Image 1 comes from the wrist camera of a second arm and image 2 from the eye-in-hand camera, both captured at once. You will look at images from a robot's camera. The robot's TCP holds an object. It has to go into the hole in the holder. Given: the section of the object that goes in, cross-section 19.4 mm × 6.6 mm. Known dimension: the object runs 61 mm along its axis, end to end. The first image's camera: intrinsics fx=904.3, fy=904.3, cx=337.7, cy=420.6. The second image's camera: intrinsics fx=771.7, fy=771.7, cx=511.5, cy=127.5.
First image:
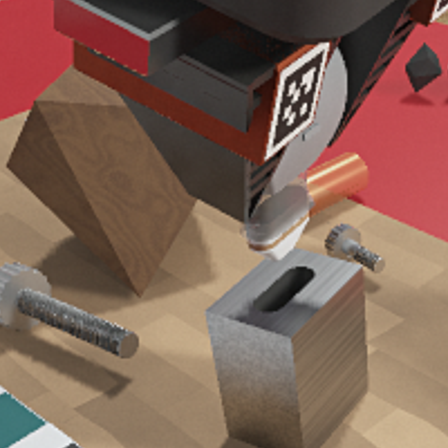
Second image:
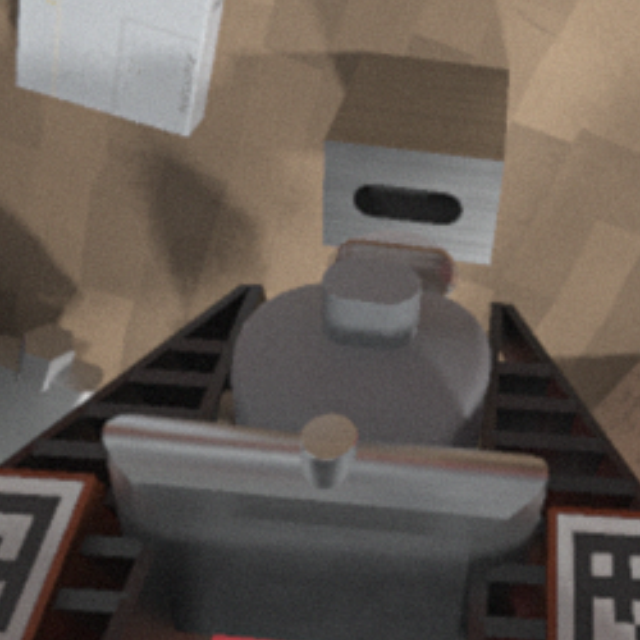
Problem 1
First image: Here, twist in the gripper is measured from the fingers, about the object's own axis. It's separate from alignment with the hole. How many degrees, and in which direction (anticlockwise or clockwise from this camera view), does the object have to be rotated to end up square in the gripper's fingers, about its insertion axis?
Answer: 3°, anticlockwise

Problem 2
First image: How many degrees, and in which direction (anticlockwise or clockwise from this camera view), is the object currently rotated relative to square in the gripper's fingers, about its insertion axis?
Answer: 3°, clockwise
